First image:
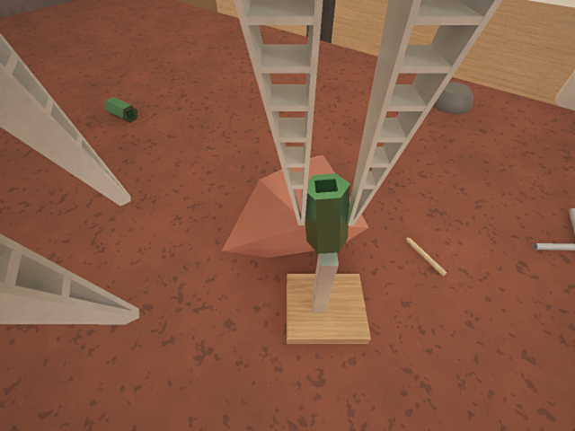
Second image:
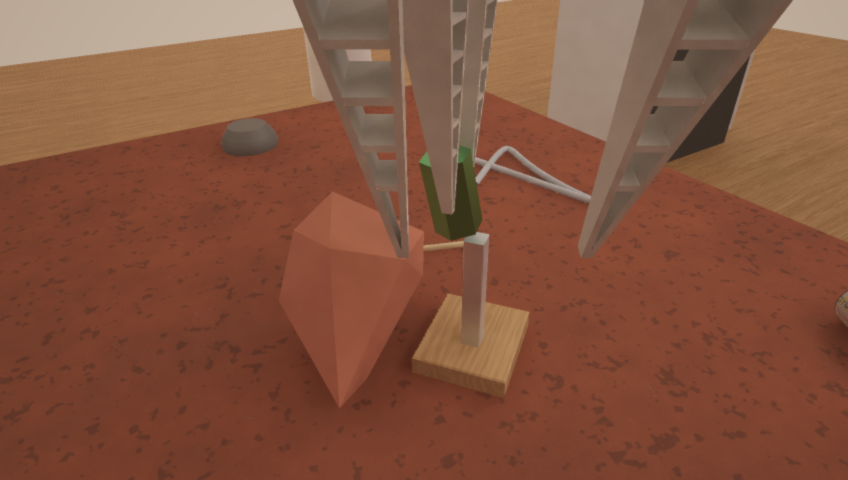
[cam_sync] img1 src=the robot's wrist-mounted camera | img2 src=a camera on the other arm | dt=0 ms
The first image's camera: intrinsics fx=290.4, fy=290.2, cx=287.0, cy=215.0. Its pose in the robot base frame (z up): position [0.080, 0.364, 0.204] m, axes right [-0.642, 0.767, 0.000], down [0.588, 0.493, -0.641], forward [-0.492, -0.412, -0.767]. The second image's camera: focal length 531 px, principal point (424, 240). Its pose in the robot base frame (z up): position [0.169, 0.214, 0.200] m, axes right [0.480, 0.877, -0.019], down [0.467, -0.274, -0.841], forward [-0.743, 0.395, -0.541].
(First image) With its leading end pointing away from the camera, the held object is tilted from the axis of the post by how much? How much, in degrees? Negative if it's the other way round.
-7.2
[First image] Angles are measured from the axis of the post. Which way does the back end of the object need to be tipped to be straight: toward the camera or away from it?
The back end needs to be tipped toward the camera.
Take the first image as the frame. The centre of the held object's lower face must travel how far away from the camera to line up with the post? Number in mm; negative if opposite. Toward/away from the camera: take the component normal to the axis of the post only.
-7.7
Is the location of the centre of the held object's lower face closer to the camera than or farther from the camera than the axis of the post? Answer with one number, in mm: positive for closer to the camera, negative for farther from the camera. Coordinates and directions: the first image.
-7.7
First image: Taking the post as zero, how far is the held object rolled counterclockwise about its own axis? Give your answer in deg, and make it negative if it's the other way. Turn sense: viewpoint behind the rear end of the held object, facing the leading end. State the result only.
0.0
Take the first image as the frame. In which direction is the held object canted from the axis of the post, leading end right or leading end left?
Right
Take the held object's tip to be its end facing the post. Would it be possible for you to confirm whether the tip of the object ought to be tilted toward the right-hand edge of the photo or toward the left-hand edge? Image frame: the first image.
It ought to be tilted toward the left-hand edge.
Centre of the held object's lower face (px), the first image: (327, 240)
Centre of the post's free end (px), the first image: (328, 257)
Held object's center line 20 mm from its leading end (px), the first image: (326, 211)
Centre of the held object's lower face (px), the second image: (458, 226)
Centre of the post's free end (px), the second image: (476, 237)
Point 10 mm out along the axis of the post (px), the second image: (477, 218)
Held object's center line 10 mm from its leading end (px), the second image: (455, 208)
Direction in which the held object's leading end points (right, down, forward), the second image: [0.20, 0.80, 0.56]
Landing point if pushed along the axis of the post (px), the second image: (458, 235)
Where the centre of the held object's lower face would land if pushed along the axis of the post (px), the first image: (326, 244)
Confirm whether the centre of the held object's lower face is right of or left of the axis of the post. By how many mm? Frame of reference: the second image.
7.9 mm left
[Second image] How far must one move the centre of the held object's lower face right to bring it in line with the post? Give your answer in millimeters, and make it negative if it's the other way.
7.9
